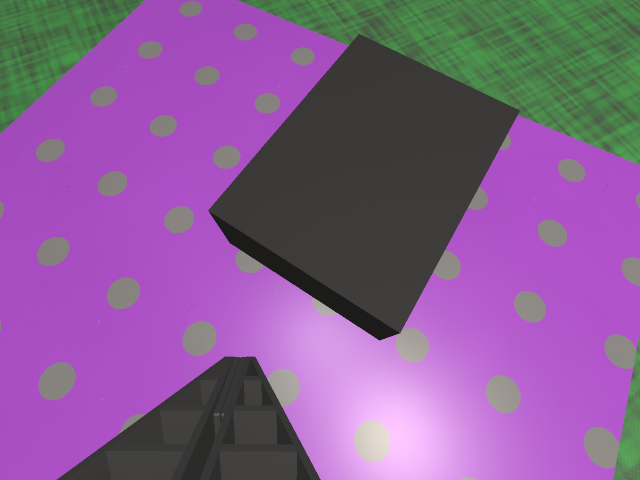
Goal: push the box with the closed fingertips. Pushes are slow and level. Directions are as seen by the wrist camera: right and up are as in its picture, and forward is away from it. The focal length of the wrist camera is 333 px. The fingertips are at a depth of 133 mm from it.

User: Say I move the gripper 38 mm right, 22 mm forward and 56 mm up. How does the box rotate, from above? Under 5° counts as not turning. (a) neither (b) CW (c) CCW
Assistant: a
